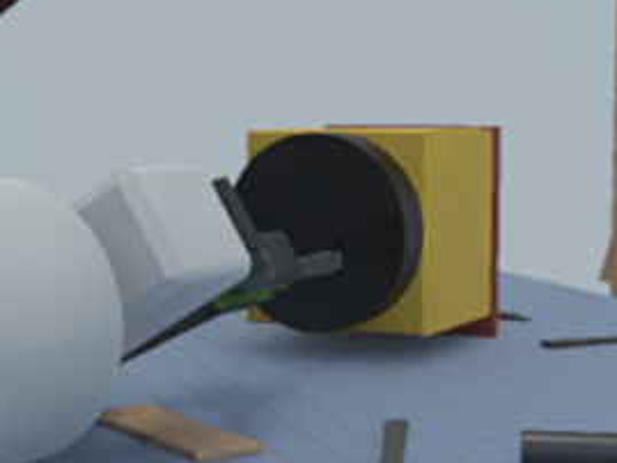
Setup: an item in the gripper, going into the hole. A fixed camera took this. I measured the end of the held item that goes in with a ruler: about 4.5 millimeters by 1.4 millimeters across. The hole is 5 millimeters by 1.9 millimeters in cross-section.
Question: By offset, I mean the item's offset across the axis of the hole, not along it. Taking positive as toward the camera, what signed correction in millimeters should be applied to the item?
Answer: -2 mm
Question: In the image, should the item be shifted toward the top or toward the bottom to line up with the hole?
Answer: Toward the top
